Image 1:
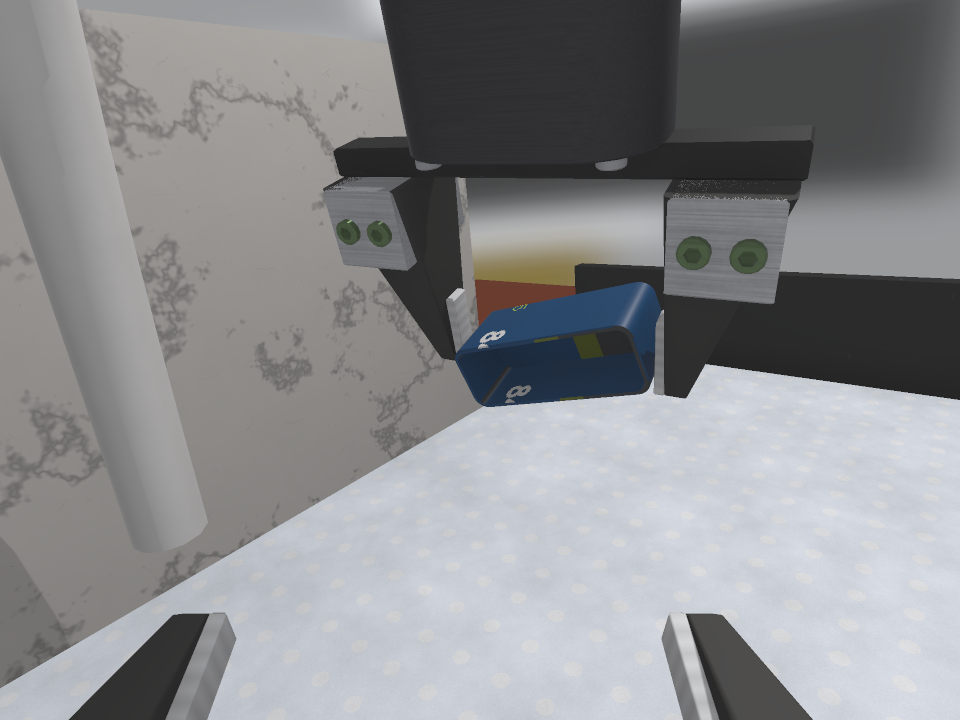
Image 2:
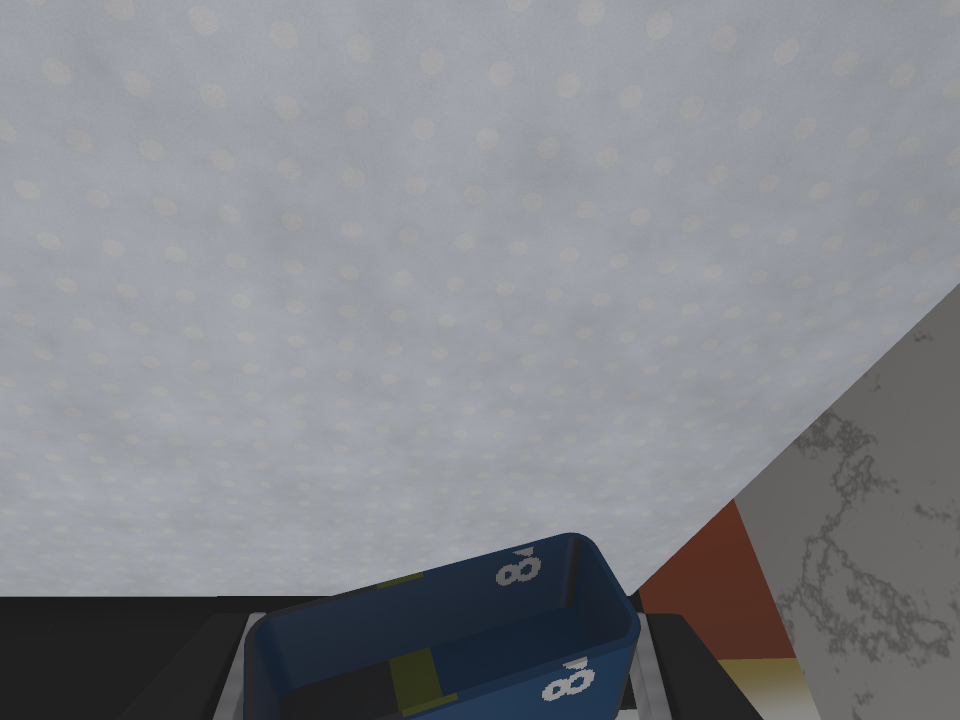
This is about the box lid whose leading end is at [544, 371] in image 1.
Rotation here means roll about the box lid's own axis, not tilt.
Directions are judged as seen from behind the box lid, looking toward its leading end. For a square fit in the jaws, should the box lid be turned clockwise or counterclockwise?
Counterclockwise
